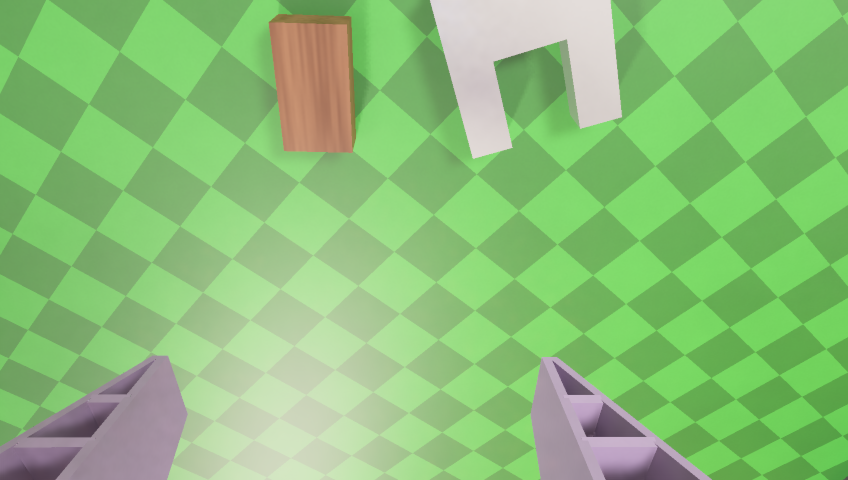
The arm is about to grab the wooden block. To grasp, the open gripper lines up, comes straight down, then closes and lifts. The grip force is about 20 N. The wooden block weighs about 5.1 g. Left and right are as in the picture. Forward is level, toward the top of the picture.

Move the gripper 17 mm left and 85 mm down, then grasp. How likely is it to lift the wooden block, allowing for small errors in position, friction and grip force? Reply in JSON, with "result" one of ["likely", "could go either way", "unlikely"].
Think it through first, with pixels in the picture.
Open fingertips: (223, 184) and (434, 186)
Their height above the table: 3 mm
Way in: clear.
Between the pads: nothing. They close 7 mm to the side of it.
Answer: {"result": "unlikely"}
